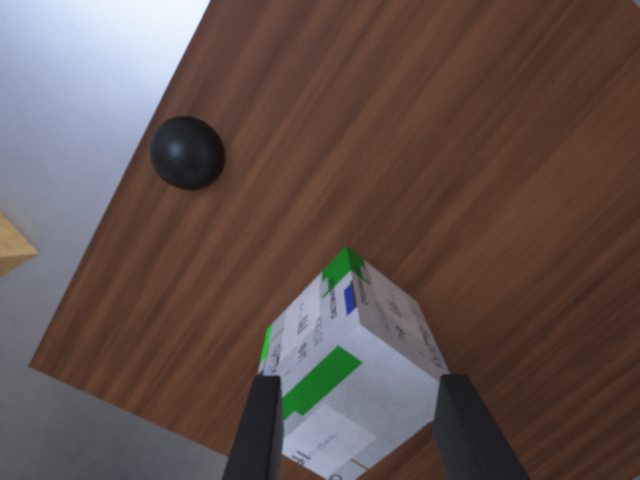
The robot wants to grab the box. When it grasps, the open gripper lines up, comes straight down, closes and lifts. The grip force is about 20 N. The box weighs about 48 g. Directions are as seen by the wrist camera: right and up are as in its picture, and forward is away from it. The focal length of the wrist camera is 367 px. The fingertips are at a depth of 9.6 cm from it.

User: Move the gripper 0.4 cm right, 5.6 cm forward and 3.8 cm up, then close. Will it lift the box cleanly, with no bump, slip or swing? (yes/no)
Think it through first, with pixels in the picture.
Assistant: Open fingertips: (305, 251) and (401, 251)
Their height above the table: 2.3 cm
Way in: clear.
The fingers overlap it by 4.0 cm from their tips.
They meet a corner or a slope.
That's too steep for friction to hold.
Answer: no
